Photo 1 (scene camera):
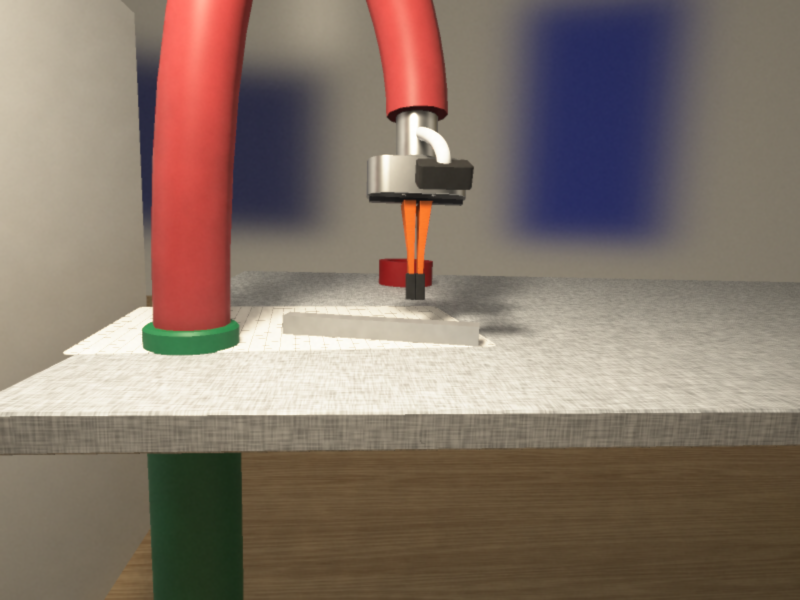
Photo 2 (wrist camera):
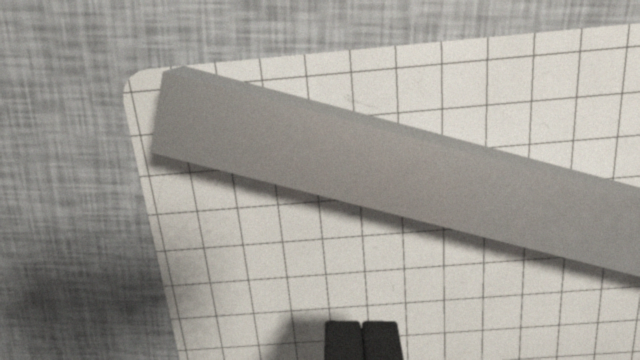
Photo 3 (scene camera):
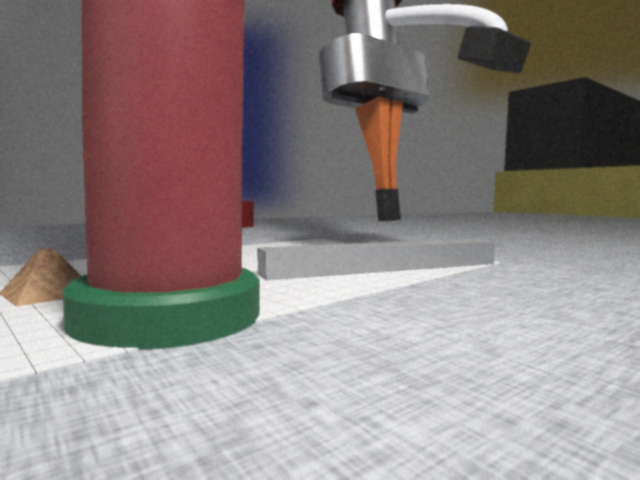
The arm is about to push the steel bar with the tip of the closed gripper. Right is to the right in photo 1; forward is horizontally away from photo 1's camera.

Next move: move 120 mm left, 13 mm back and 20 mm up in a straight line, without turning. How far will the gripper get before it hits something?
All the way
